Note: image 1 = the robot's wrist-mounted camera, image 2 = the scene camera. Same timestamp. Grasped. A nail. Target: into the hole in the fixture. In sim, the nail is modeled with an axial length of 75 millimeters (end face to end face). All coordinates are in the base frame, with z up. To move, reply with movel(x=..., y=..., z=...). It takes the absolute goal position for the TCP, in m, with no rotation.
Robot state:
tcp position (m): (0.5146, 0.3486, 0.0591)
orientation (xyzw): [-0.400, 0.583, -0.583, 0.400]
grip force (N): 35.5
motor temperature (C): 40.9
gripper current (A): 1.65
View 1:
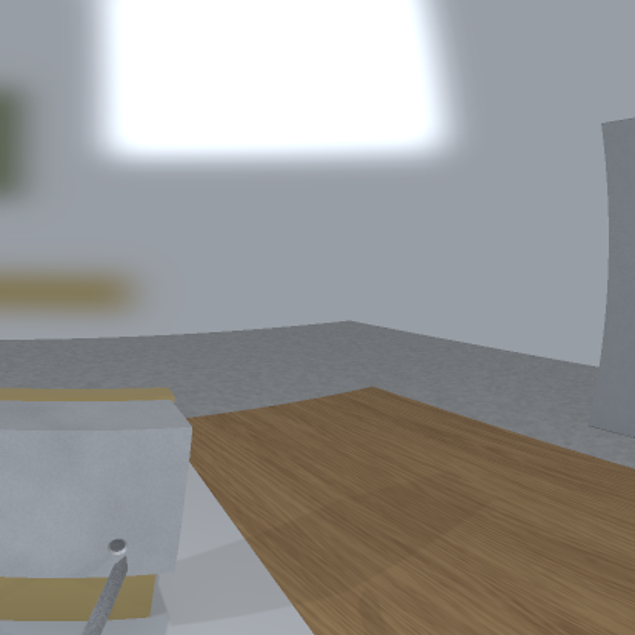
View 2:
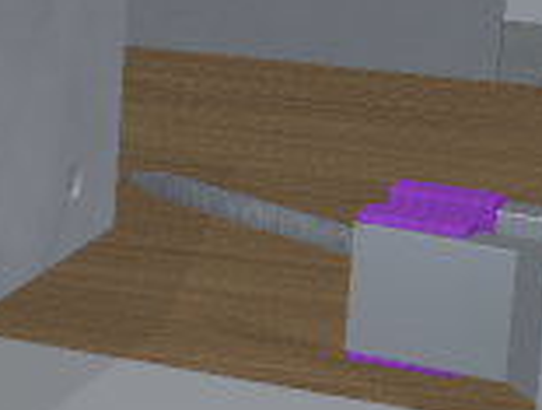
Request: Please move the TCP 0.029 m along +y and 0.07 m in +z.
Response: movel(x=0.5146, y=0.3776, z=0.1291)
